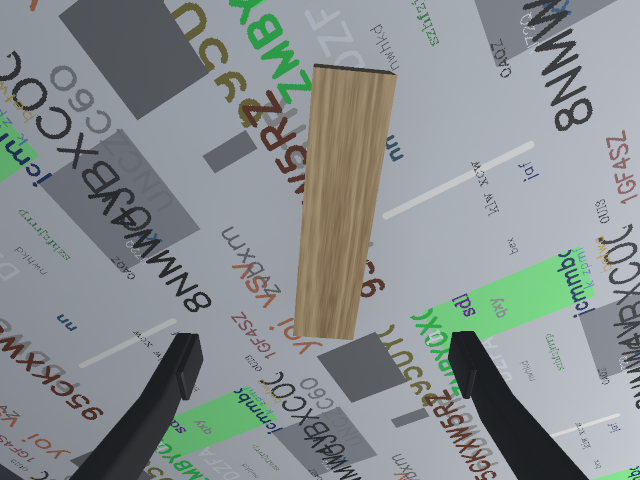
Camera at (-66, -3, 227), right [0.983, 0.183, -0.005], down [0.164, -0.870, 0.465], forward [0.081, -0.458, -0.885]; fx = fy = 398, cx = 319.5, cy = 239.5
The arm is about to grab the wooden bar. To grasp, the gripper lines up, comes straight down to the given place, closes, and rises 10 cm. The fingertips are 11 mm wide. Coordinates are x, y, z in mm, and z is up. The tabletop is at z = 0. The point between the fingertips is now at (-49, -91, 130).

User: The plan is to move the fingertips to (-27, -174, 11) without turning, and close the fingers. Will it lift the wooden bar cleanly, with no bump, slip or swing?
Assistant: Yes.

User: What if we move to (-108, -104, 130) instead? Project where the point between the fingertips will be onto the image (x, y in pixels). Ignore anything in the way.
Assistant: (139, 349)
